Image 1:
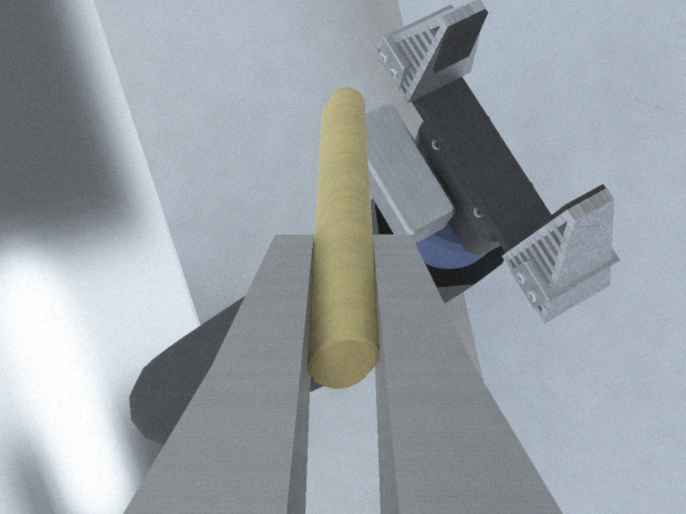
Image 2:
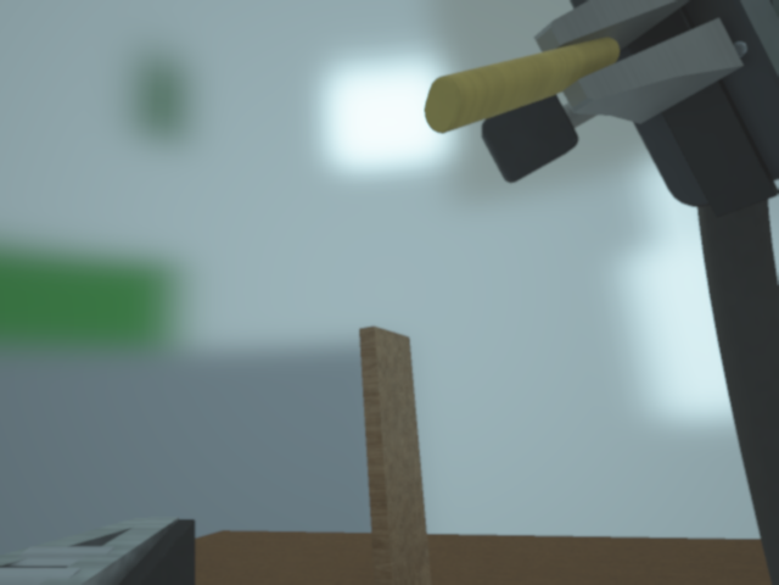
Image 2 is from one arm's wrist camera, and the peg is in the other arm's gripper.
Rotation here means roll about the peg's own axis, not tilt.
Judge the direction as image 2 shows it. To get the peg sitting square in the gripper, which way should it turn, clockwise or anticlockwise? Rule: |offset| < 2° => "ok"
Clockwise
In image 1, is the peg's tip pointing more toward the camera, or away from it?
Away
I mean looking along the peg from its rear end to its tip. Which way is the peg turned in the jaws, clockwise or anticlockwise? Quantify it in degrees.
29° clockwise
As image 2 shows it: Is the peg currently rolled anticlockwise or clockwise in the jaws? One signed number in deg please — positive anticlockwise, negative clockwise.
29
